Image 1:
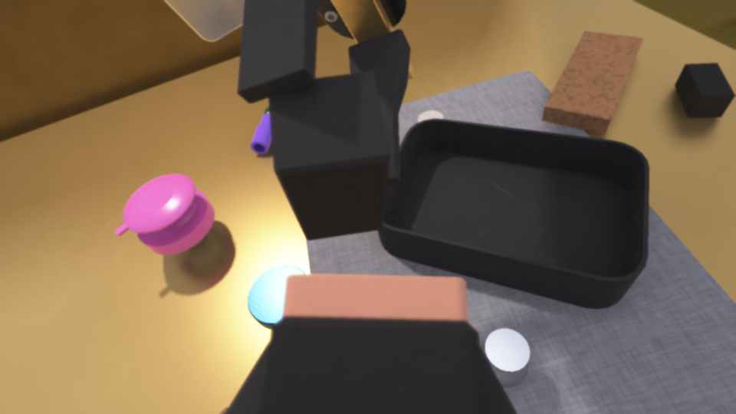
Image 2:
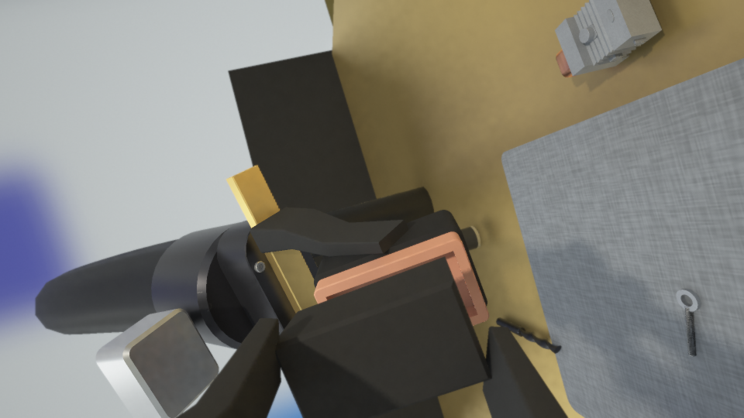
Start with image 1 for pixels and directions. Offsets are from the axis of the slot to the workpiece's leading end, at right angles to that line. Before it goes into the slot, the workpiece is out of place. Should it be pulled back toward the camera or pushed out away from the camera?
Pushed out
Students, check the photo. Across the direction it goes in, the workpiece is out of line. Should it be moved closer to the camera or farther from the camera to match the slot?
Farther
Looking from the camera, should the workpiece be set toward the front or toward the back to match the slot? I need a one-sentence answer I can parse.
It should be set toward the back.
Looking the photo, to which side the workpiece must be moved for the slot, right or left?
Right
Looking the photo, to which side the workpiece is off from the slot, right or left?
Left
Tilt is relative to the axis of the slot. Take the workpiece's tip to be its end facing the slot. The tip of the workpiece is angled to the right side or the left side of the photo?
It is angled to the right side.
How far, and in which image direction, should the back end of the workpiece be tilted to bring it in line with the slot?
10.5° to the right
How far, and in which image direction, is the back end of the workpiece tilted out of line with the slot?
10.5° to the left
